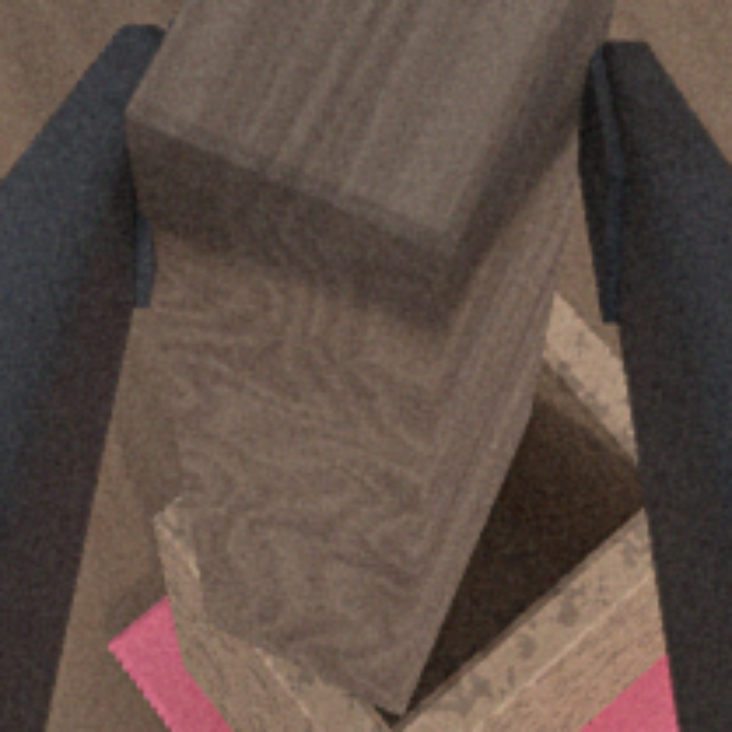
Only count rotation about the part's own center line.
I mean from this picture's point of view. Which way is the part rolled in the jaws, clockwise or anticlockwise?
clockwise

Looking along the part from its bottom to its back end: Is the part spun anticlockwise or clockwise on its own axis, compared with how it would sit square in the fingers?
anticlockwise

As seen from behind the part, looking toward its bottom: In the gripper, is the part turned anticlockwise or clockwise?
clockwise

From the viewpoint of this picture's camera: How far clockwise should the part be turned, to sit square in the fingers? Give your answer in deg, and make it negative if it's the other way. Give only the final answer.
-23

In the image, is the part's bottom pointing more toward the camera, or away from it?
away
